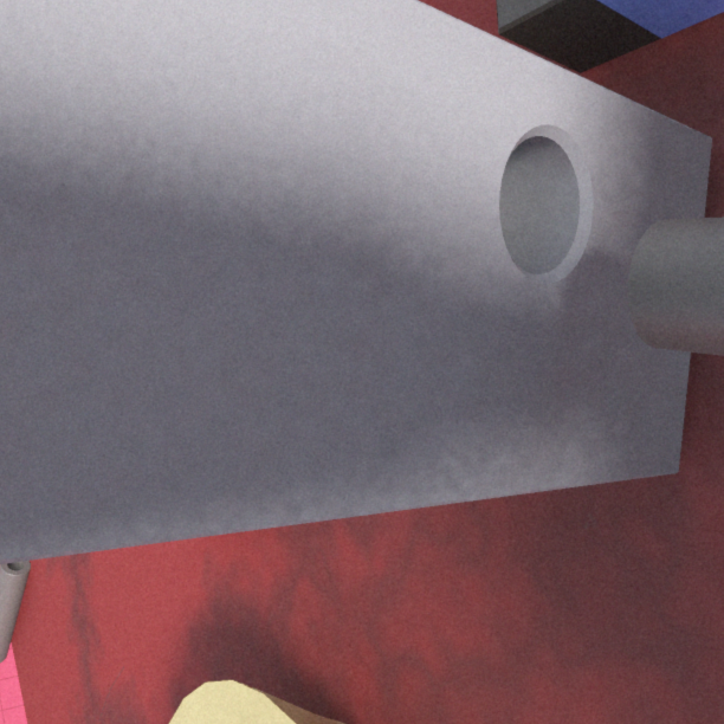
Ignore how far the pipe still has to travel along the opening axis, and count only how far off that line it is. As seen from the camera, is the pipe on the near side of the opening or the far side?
far
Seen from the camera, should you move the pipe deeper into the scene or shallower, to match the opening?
Shallower
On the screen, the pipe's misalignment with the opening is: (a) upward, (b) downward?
(b) downward
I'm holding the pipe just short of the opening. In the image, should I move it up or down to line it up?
up
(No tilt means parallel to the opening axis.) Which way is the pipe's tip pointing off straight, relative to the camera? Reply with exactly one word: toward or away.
away
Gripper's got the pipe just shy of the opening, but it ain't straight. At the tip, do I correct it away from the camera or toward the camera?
Toward
